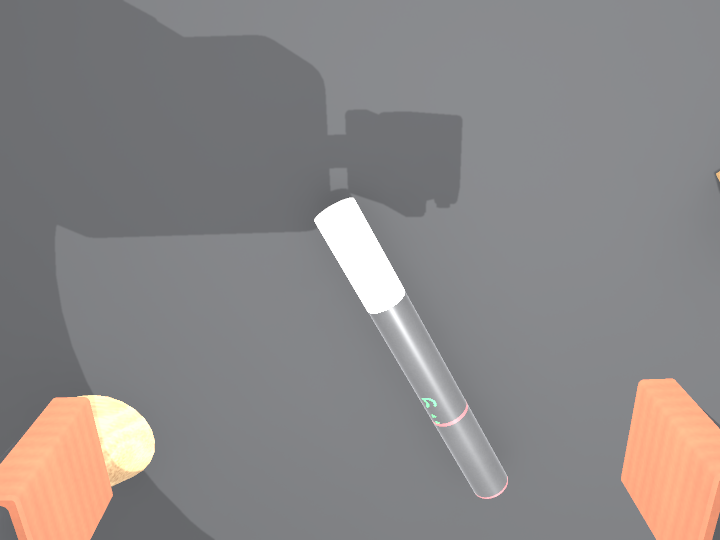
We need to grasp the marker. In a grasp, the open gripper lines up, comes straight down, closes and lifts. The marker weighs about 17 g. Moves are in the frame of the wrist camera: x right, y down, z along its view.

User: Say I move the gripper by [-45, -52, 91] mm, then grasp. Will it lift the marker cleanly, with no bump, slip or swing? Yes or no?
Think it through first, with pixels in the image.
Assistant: Open fingertips: [88, 219] and [379, 209]
Their height above the table: 9 mm
Way in: clear.
The fingers overlap it by 8 mm from their tips.
They only catch its edge, so the first finger pushes it aside.
Answer: No

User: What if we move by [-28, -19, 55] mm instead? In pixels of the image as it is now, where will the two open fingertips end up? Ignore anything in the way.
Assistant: [88, 323] and [442, 312]

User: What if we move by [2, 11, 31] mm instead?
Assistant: [167, 452] and [581, 440]
